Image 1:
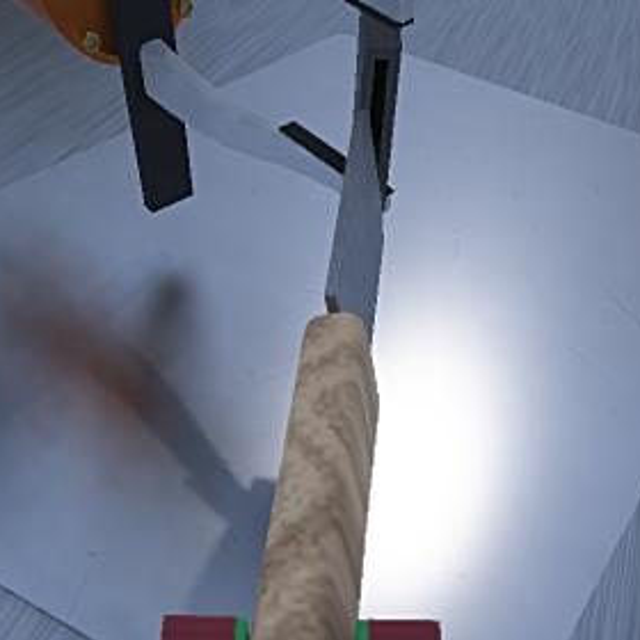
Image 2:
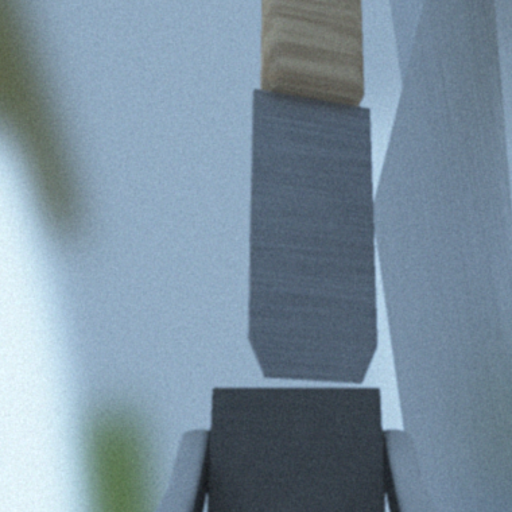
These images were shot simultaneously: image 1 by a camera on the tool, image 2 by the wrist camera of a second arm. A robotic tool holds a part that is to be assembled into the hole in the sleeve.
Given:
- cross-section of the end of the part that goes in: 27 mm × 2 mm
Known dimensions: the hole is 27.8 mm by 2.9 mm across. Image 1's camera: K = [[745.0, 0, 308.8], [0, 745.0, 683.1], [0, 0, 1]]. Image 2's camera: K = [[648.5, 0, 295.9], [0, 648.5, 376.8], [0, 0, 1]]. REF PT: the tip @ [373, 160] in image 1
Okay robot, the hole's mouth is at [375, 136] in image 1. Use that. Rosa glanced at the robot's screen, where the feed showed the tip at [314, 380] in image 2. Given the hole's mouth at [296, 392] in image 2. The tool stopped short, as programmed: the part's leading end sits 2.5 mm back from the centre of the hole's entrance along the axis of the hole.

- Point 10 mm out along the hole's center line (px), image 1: [375, 163]
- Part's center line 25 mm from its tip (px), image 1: [363, 229]
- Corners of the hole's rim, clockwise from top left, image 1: [374, 60], [388, 60], [375, 202], [363, 201]
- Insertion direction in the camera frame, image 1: [0.03, -0.89, 0.45]
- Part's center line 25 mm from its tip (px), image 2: [313, 264]
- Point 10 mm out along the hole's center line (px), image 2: [296, 345]
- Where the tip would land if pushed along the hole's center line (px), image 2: [314, 392]
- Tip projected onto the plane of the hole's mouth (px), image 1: [373, 154]
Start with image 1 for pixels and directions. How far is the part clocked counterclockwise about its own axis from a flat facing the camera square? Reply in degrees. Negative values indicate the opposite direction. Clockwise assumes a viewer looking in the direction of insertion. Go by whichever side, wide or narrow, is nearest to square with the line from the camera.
+17
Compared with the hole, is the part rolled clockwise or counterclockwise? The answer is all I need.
Counterclockwise
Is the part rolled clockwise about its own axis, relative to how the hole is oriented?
No
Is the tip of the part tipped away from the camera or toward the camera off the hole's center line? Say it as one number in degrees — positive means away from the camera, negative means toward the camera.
0
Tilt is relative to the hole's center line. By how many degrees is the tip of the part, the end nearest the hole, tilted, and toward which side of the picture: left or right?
5° to the right
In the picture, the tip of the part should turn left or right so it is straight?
left
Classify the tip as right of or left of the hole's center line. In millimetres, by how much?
0.5 mm left
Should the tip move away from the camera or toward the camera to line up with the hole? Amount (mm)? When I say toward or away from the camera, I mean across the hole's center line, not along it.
3.5 mm toward
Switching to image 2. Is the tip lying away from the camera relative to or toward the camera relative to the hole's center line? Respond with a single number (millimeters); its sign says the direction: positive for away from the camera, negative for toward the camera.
-0.1
